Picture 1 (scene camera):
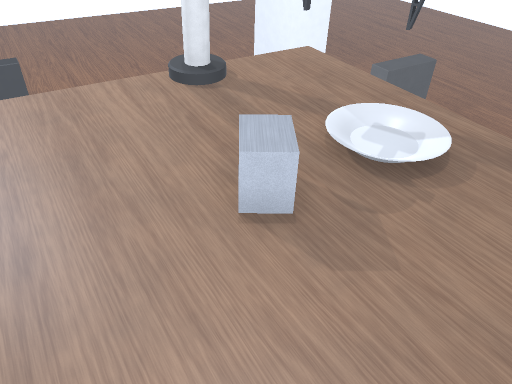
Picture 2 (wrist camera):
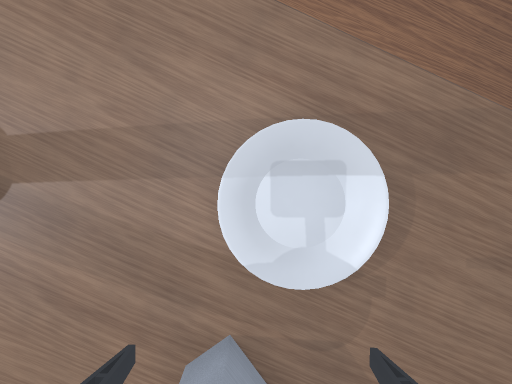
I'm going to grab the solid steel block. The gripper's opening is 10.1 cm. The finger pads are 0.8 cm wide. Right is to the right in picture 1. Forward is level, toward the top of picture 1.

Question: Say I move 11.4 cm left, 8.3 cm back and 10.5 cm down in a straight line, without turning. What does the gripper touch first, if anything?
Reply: The solid steel block
